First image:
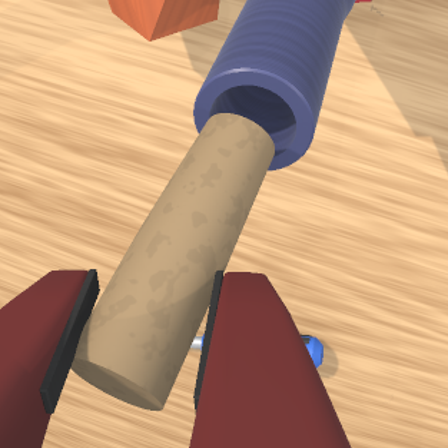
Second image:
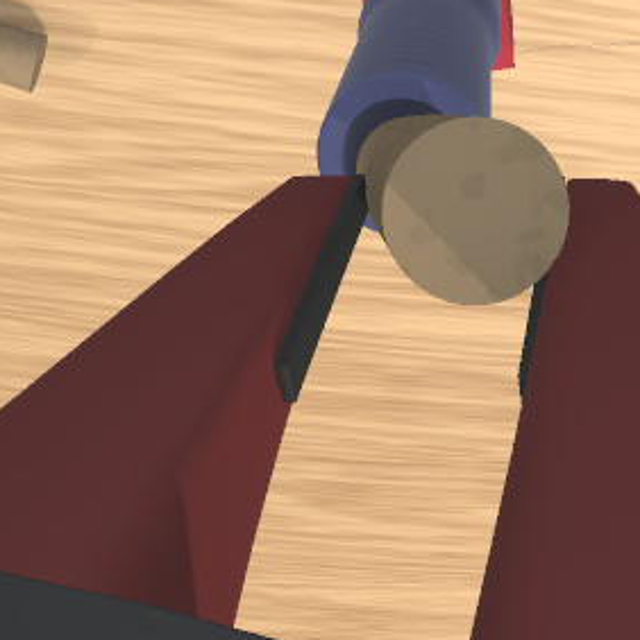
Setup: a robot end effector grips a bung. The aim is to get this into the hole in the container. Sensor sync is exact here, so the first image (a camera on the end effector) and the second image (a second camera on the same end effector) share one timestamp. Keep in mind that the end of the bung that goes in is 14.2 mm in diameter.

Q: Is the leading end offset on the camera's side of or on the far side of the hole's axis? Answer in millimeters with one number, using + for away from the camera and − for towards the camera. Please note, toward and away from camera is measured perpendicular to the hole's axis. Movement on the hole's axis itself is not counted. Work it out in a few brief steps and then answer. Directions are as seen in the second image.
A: The second image: leading end at (409, 169), hole at (402, 158)
The first image: leading end at (240, 138), hole at (252, 123)
Let g be the gap along the axis, d the offset away from the second image's camera, and s the offset to the right in the second image
s ≈ 1.0 mm
In the second image it looks 1.1 mm out along the axis: 0.36 g + 0.93 d - 0.01 s = 1.1
In the first image it looks 3.1 mm out along the axis: 0.59 g - 0.8 d + 0.06 s = 3.1
Solving: g = 4.4 mm, d = -0.5 mm
Final answer: -0.5

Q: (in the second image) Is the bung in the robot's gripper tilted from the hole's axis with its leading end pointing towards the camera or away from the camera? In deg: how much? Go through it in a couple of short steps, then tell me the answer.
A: Leading end at (409, 169)
30 mm back along its center line: (447, 193)
If it were straight, that would be at (388, 285)
The difference has a component of 93.7 px towards the camera
At about 9.91 px/mm, that's 93.7 / 9.91 = 9.5 mm
Its rear end leans asin(9.5 / 30) = 18° that way, so its leading end points away from the camera
Final answer: 18° away

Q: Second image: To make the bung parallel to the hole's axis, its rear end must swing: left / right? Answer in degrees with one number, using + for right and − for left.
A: -7

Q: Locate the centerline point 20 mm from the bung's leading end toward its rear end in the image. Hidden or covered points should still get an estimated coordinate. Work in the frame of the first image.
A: (188, 237)

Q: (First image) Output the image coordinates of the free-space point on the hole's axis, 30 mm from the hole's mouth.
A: (207, 244)

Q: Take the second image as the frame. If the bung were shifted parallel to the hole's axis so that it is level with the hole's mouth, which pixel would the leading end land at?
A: (411, 156)

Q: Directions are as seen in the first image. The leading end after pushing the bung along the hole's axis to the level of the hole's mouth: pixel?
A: (246, 123)

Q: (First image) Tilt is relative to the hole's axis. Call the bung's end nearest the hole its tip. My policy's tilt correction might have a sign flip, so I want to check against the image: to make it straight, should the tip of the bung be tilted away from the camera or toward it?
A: The tip should be tilted away from the camera.

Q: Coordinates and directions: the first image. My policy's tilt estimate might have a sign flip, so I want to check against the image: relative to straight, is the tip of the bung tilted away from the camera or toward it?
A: The tip is tilted toward the camera.
